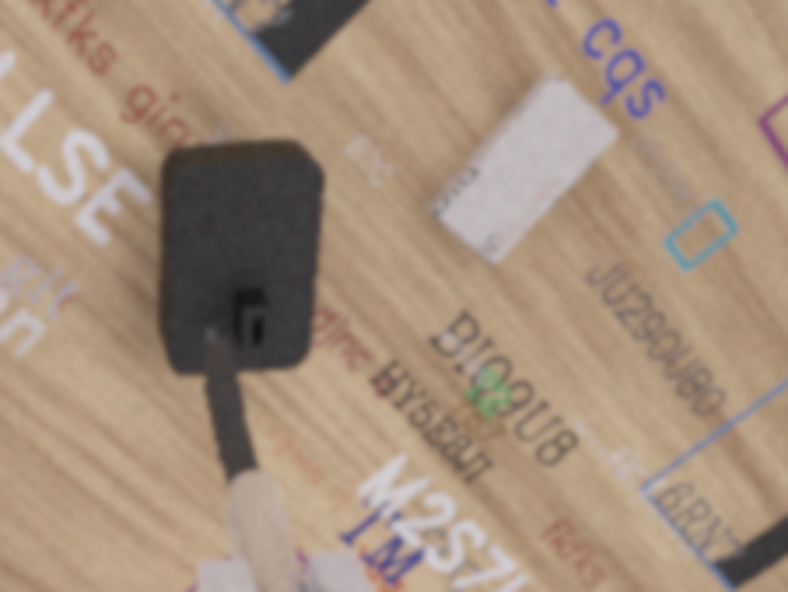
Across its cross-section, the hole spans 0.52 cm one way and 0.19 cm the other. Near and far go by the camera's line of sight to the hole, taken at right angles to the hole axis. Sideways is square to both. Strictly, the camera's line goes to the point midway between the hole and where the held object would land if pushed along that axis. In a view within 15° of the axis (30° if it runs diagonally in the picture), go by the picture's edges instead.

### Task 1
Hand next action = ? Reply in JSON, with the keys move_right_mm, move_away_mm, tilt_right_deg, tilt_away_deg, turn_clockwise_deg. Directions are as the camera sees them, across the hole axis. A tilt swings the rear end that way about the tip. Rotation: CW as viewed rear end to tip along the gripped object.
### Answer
{"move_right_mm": 7.5, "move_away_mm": 6.2, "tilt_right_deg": 4, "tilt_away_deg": -2, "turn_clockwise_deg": 0}
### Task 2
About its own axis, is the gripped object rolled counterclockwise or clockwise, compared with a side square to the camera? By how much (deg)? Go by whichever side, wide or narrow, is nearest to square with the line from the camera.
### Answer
Hard to tell from this view: probably between 38 degrees clockwise and 4 degrees clockwise. I'd look again from closer, or from another side.
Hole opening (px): (257, 331)
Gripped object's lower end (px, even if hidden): (208, 337)
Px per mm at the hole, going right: 6.2
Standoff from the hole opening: 7.2 mm
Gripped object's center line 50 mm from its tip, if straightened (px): (270, 484)
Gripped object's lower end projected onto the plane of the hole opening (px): (202, 321)
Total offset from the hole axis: 9.7 mm
